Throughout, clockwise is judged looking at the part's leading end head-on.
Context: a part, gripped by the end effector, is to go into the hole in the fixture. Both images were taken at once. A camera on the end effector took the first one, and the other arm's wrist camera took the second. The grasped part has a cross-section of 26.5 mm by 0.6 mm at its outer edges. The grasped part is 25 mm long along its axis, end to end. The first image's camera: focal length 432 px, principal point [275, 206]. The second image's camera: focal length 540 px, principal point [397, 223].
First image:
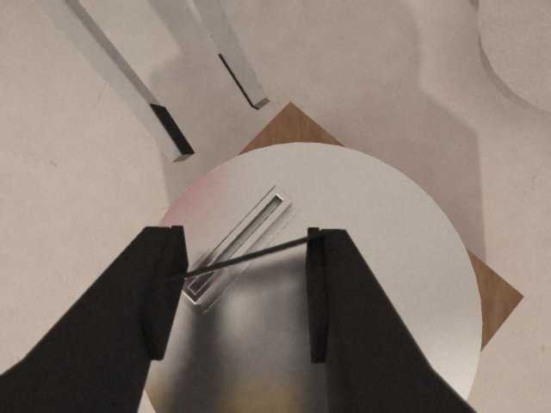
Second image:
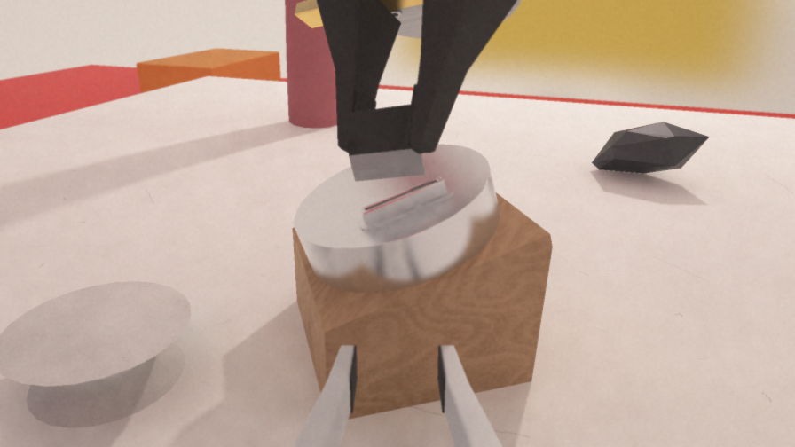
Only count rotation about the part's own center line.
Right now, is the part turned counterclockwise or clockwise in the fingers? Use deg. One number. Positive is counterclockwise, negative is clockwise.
-17
